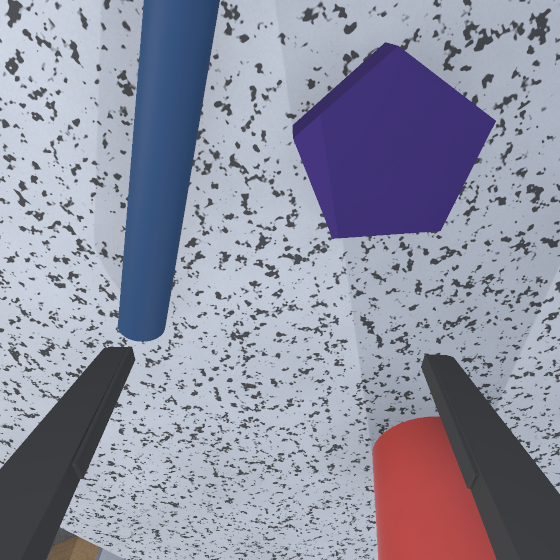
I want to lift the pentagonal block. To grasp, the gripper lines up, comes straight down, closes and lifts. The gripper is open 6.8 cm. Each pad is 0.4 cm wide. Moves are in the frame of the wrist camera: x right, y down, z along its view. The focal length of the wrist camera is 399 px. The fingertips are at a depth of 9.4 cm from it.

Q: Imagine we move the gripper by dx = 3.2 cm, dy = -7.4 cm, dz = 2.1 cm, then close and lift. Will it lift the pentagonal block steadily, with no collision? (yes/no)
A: no

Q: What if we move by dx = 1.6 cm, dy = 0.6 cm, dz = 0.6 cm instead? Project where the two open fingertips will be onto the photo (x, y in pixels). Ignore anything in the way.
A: [206, 373] and [477, 380]

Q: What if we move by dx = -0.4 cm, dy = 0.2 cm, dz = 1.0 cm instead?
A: [133, 352] and [393, 358]
